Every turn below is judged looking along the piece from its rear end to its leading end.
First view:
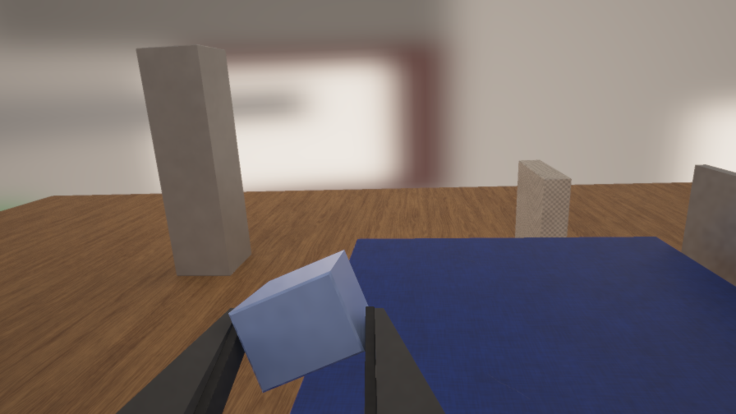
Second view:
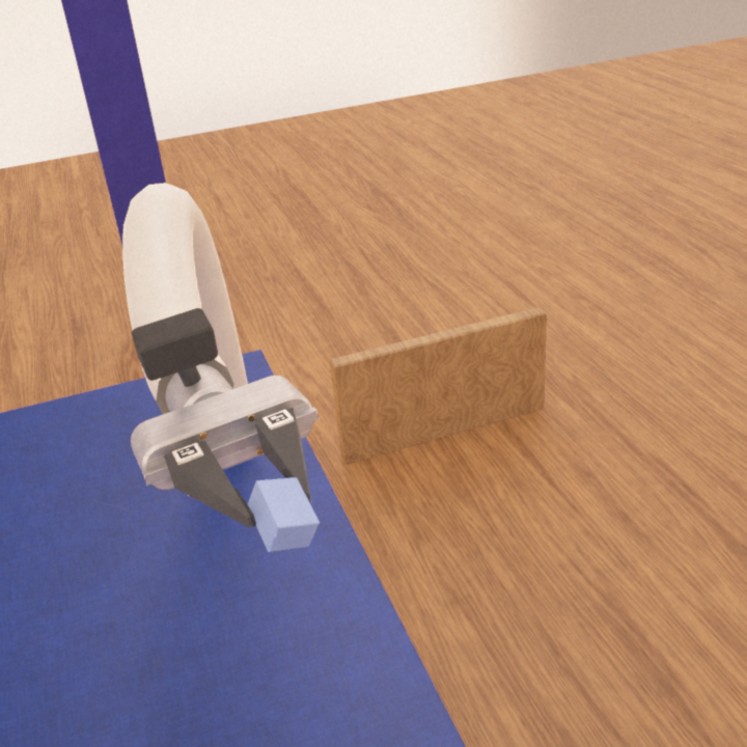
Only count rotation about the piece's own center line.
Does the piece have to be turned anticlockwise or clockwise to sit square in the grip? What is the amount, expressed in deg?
clockwise, 23.0°

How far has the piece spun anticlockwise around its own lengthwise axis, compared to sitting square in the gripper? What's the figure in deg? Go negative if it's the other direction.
23.0
